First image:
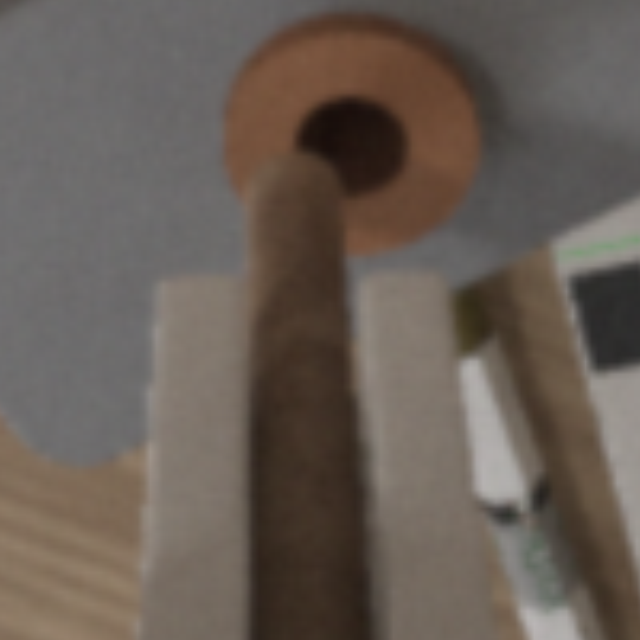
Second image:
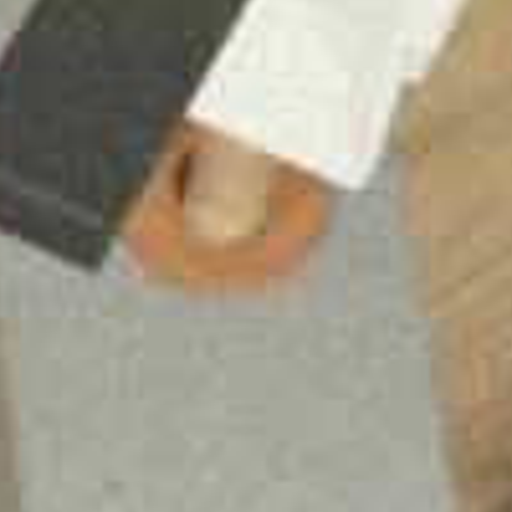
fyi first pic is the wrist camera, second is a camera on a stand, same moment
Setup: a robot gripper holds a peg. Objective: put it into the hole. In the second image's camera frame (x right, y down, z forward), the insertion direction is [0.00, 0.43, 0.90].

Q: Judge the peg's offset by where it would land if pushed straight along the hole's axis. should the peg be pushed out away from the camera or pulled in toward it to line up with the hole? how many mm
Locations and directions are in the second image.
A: pushed out away from the camera, 4 mm
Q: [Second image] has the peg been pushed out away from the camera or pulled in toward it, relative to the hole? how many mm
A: pulled in toward the camera, 4 mm
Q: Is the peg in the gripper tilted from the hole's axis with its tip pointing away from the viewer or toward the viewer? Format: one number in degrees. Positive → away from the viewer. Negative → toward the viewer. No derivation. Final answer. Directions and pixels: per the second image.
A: -2
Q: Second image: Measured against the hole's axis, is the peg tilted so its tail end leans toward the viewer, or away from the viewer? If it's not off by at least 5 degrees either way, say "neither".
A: neither
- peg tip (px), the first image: [294, 191]
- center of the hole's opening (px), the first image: [351, 147]
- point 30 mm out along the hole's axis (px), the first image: [345, 448]
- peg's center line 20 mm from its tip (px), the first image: [302, 396]
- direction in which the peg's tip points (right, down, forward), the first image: [-0.04, -0.44, 0.90]
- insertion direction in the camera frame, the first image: [0.02, -0.41, 0.91]
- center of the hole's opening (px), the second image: [219, 183]
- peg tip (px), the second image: [223, 210]
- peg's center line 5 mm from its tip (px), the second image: [231, 174]
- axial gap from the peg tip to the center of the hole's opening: 3 mm
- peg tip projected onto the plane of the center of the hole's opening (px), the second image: [220, 227]
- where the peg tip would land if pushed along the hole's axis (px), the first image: [295, 169]
